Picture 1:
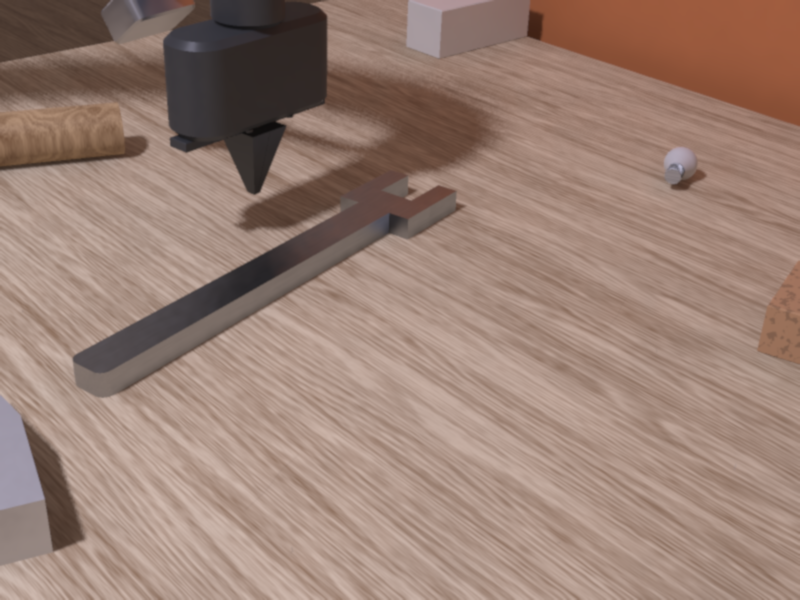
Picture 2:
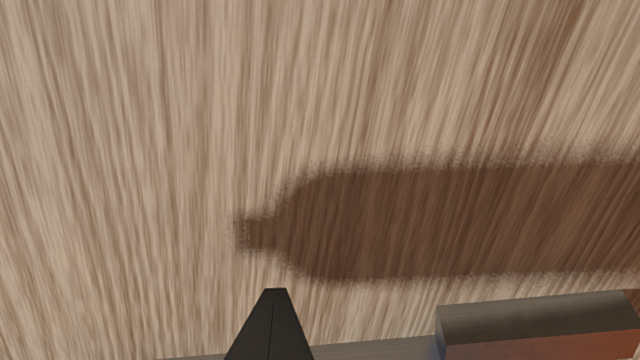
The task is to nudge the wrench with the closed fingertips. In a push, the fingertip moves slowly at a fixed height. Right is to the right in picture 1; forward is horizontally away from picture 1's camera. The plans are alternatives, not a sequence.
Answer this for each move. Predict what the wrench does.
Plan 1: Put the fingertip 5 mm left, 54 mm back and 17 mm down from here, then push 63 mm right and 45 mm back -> It slides, and turns counterclockwise by about 25° (seen from above).
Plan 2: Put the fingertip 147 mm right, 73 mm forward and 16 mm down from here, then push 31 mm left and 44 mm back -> It slides along with almost no turn.
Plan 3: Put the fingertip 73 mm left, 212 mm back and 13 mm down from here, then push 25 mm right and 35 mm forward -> It slides along with almost no turn.
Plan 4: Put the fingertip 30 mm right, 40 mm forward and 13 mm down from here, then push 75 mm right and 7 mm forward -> It slides, and turns clockwise by about 10° (seen from above).
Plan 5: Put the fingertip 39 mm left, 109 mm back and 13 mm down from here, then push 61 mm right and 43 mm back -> It slides, and turns counterclockwise by about 20° (seen from above).
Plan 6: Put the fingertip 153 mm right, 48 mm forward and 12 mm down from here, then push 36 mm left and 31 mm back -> It slides along with almost no turn.
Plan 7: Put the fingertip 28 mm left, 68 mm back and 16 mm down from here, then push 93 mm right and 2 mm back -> It slides, and turns counterclockwise by about 10° (seen from above).
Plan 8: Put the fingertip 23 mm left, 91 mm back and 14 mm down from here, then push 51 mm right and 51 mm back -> It slides, and turns counterclockwise by about 20° (seen from above).
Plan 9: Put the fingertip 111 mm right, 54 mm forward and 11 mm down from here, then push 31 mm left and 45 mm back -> It slides along with almost no turn.
